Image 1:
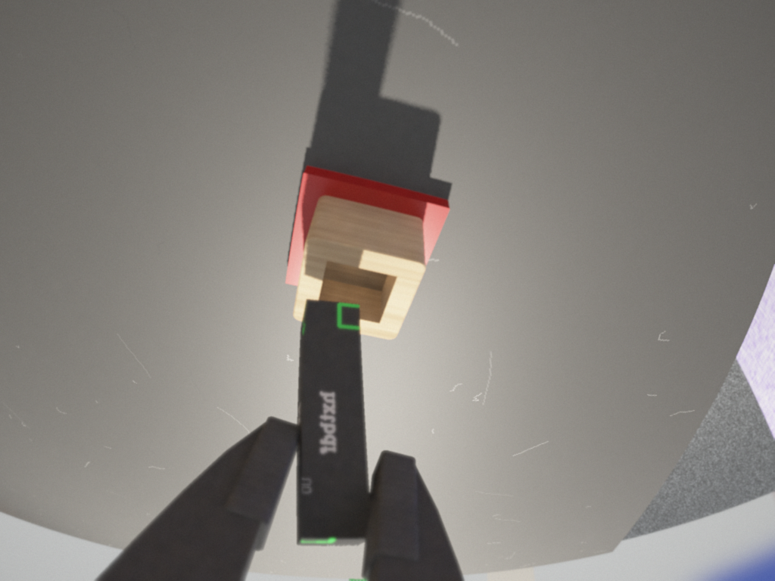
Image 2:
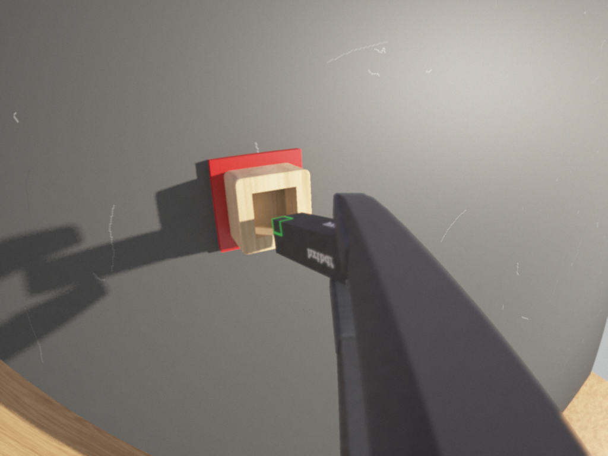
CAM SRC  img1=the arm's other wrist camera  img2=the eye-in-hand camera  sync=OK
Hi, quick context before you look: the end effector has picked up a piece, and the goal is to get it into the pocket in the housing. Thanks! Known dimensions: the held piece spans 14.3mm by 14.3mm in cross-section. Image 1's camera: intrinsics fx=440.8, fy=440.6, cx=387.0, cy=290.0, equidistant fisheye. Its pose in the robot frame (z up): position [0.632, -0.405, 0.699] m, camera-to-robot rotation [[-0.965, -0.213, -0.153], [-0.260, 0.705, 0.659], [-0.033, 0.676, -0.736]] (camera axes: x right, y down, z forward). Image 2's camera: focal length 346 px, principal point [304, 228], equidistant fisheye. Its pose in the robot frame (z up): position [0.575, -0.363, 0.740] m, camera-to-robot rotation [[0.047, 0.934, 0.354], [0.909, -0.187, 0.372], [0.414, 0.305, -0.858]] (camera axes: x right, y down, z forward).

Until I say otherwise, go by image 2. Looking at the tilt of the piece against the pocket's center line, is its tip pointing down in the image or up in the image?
down
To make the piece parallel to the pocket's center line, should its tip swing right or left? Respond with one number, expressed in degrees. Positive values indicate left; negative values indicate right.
-6
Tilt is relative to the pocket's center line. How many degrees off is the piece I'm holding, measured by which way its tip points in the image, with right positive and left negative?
-6°
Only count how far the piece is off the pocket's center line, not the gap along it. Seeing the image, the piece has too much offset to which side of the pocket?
The right
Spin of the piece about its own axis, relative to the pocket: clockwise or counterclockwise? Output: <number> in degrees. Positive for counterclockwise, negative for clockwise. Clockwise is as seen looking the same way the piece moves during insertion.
0
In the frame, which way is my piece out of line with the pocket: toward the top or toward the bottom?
bottom
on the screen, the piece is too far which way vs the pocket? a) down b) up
a
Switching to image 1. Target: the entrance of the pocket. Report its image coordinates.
[354, 294]
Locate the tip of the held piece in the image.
[328, 316]
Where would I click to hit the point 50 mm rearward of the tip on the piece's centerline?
[330, 498]
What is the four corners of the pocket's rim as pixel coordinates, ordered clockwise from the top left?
[326, 260], [397, 276], [379, 323], [315, 310]
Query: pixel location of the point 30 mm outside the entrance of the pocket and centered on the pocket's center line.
[344, 378]
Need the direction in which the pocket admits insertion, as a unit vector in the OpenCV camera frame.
[0.03, -0.68, 0.74]
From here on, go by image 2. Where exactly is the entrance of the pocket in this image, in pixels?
[276, 212]
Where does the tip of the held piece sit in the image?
[288, 232]
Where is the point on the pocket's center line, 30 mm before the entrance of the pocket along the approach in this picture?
[305, 234]
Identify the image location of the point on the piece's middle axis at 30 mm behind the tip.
[330, 245]
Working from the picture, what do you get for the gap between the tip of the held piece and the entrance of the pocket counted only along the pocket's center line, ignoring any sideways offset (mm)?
9 mm
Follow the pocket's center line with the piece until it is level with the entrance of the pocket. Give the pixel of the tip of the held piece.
[280, 225]
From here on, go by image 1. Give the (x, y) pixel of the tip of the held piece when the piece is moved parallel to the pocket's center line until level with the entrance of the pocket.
[332, 293]
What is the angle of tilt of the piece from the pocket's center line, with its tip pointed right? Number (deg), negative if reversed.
-8
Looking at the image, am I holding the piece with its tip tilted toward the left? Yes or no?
Yes
